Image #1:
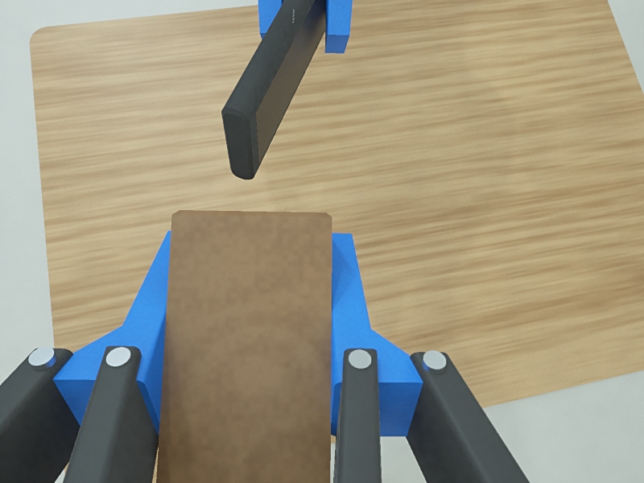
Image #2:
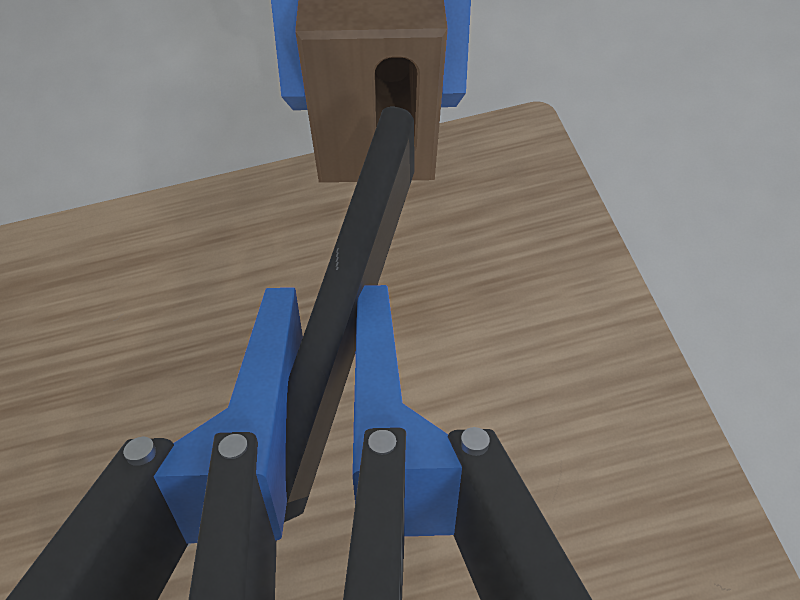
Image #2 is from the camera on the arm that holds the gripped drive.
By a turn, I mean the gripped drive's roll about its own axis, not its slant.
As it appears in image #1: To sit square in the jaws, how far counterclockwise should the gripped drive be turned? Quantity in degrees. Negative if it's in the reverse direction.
+3
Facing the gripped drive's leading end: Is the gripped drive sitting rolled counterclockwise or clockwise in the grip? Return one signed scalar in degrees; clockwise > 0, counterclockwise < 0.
+3
